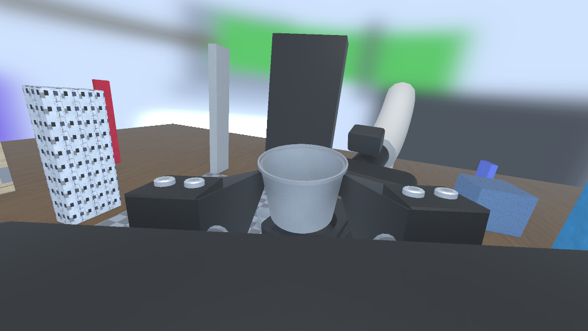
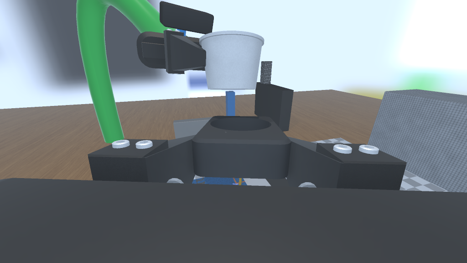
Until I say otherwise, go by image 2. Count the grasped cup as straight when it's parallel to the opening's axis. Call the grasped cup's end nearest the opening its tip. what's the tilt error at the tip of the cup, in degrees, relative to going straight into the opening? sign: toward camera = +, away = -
+2°
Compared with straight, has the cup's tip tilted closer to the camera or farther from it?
Closer to the camera.
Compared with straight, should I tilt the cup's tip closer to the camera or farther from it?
Farther from the camera.
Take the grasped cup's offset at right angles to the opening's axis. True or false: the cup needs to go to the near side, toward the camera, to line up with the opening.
True
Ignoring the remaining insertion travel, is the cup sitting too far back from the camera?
Yes.
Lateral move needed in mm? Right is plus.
7.2 mm
